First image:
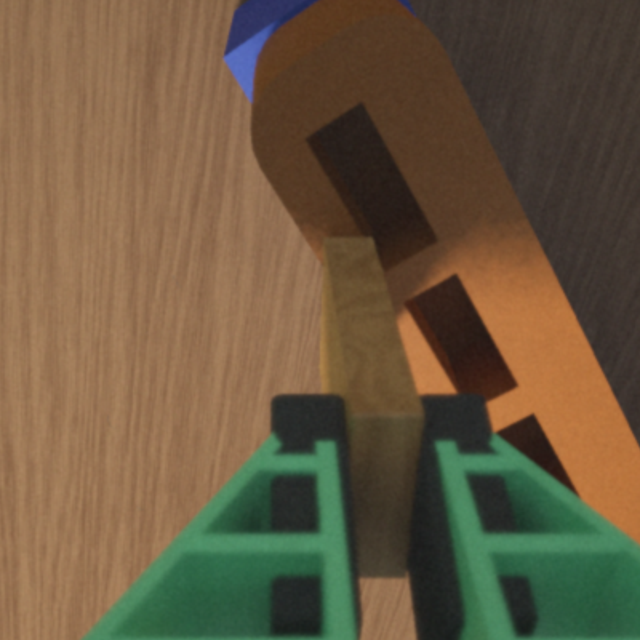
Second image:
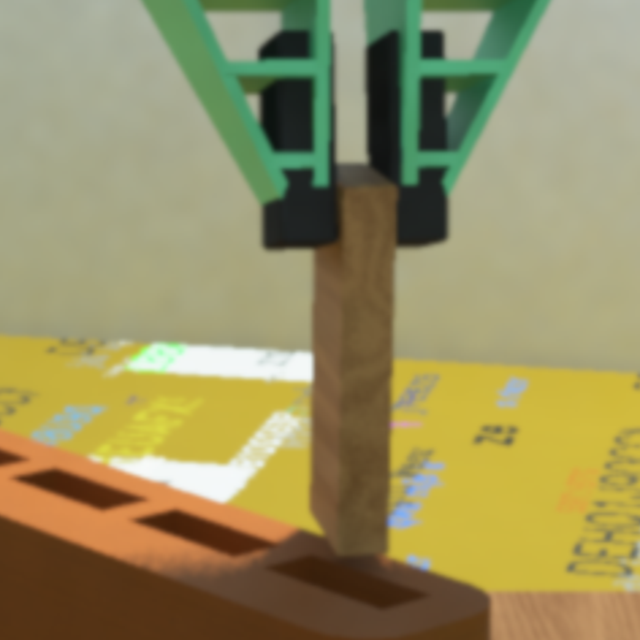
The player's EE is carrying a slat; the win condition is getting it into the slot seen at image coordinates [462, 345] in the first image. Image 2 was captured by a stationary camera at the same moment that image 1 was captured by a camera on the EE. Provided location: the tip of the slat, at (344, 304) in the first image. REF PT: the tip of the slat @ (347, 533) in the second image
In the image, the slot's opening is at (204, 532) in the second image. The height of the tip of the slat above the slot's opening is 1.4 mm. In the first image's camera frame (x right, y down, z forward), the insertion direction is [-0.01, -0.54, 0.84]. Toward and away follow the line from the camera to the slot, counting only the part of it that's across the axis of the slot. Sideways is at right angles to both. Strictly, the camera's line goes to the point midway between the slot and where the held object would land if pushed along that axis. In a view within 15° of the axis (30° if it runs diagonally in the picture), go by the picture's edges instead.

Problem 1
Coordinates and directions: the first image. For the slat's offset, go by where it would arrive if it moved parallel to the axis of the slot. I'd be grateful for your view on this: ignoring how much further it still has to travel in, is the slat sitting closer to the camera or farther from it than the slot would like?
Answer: closer
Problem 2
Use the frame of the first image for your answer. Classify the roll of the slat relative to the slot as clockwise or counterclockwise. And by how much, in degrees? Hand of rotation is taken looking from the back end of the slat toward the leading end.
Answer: clockwise, 33°
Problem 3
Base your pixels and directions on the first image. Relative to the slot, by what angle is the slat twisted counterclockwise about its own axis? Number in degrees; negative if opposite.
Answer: -33
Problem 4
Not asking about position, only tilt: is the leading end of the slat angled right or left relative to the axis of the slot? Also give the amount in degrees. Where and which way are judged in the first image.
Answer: 0°
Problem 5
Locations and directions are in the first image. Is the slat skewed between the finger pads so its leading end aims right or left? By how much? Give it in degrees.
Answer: 0°
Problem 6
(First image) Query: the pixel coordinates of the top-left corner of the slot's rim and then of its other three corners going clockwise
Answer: (402, 302), (456, 272), (519, 386), (468, 412)
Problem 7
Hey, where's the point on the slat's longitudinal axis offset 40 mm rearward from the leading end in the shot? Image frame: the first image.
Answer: (374, 467)
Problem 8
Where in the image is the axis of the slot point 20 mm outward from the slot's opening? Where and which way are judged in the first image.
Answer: (492, 417)
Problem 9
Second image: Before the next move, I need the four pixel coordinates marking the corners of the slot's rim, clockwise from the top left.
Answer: (127, 520), (176, 508), (283, 544), (233, 557)
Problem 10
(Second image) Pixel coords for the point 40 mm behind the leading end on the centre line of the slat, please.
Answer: (353, 221)
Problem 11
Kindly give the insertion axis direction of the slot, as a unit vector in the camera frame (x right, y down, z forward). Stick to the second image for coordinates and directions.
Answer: [-0.01, 0.97, 0.25]
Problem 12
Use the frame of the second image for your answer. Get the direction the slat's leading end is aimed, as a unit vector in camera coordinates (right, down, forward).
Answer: [-0.01, 0.97, 0.25]
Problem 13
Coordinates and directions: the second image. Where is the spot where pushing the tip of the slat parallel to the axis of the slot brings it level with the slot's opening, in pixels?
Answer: (347, 543)
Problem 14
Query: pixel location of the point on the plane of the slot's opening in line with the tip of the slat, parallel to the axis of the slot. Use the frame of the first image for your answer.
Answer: (343, 300)
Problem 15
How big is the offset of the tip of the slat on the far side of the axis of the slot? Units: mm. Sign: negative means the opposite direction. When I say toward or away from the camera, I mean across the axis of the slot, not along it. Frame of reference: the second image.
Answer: -4.0
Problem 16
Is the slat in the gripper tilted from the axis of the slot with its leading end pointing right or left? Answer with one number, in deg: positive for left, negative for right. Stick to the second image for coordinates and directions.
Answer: 0
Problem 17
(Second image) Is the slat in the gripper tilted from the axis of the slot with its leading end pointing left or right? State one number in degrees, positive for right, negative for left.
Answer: 0
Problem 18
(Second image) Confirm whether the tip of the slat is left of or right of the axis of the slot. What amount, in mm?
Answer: right, 18.4 mm
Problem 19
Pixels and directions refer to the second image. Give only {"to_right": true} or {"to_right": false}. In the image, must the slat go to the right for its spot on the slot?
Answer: {"to_right": false}
